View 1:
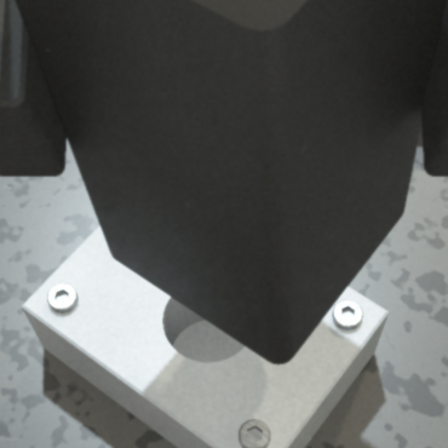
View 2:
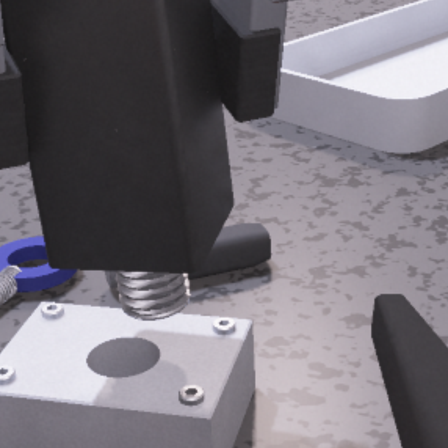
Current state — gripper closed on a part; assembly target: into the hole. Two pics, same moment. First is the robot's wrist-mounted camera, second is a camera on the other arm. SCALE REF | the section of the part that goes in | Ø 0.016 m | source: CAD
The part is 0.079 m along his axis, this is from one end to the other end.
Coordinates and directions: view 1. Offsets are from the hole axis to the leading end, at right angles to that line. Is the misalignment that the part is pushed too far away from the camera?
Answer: Yes

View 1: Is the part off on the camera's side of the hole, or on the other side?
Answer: the other side

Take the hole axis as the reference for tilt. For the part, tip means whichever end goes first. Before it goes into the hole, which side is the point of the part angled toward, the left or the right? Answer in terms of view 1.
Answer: It's angled toward the right.

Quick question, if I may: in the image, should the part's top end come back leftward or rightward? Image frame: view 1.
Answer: It should come back 3.1° rightward.
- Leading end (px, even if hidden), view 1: (261, 283)
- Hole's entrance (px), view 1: (208, 319)
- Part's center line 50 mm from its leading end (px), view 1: (245, 79)
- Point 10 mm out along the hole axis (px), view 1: (206, 293)
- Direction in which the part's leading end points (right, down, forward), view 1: [0.05, 0.43, 0.90]
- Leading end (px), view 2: (155, 303)
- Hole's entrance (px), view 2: (123, 356)
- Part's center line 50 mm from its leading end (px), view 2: (122, 89)
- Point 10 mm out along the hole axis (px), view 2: (119, 318)
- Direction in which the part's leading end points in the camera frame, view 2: [0.11, 0.88, 0.47]
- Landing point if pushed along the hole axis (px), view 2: (159, 342)
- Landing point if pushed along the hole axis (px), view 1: (260, 310)
